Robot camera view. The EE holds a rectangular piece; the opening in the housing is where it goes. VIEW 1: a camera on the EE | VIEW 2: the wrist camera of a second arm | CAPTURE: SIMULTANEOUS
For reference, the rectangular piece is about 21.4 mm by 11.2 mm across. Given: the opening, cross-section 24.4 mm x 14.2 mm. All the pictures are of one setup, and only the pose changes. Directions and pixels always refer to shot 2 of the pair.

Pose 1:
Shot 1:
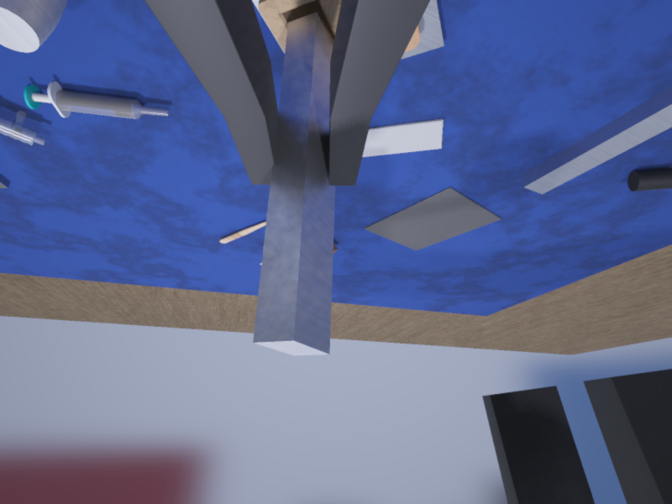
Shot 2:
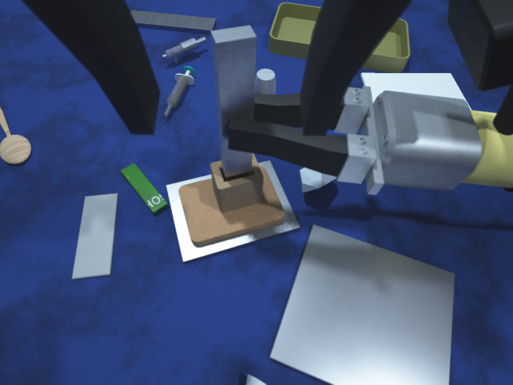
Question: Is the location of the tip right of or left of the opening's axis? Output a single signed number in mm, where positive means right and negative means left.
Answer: 0.1

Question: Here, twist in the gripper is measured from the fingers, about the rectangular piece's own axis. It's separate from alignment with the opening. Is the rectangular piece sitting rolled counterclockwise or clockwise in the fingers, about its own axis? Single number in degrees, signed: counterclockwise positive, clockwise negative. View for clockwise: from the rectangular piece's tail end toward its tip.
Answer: 23

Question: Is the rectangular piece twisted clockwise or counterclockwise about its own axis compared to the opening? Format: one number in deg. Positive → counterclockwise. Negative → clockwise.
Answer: 0

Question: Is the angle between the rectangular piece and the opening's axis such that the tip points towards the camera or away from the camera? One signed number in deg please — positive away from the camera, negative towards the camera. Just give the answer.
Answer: 0

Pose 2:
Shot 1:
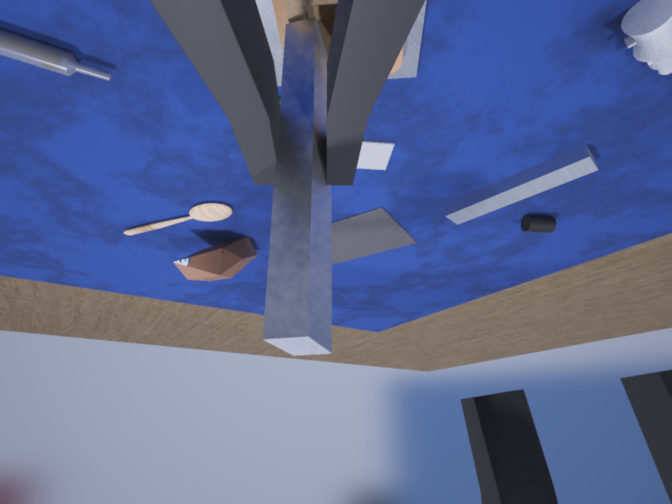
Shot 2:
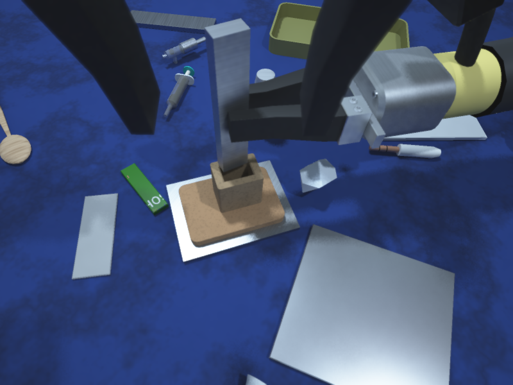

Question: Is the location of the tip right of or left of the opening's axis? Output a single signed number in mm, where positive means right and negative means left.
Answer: -3.0

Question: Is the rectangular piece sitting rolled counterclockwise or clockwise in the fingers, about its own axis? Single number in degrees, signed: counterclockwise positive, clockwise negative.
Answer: 15

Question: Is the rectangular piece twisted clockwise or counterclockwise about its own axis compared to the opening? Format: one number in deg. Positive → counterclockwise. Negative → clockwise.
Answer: 10

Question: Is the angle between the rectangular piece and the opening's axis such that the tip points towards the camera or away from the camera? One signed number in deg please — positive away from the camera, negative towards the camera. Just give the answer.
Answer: 0

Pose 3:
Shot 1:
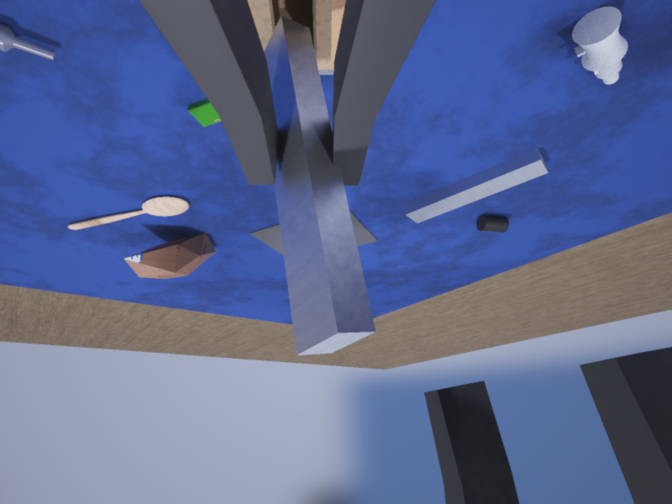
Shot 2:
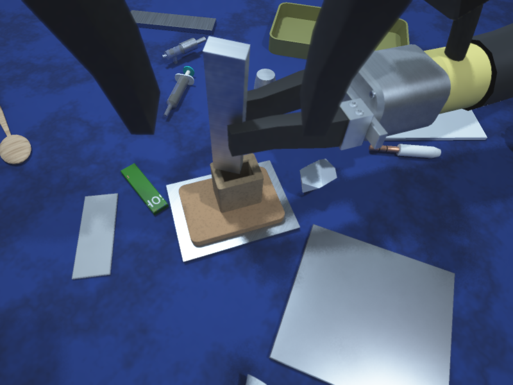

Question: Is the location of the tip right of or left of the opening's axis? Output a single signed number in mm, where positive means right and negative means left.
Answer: -6.5

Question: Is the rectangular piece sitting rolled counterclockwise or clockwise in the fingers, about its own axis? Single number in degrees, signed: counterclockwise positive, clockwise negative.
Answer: -30

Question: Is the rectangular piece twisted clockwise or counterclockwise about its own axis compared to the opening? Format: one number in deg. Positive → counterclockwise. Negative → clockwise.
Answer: -30

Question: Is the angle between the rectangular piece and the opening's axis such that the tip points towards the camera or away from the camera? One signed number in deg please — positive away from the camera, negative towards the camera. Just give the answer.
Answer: 7
